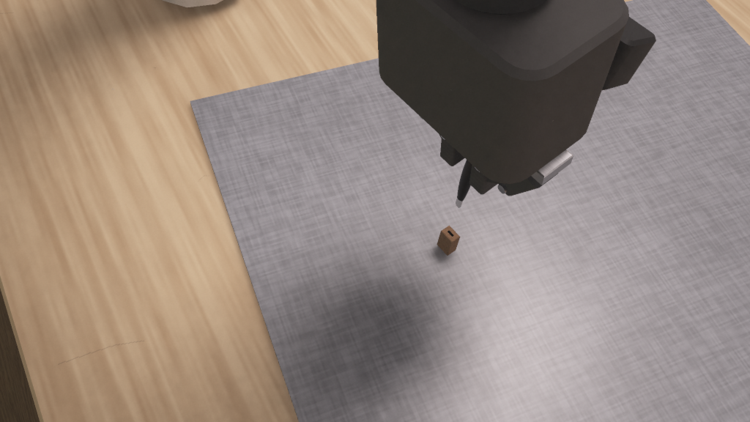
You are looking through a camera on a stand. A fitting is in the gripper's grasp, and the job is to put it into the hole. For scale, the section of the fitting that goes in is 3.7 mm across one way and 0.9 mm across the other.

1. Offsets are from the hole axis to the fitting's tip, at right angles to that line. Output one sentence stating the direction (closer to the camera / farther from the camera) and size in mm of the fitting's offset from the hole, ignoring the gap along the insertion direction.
The fitting is 1.1 mm closer to the camera.

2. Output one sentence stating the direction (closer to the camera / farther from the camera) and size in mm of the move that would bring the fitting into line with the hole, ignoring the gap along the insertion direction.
Move it 1.1 mm farther from the camera.

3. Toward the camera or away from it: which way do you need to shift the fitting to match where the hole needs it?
Away
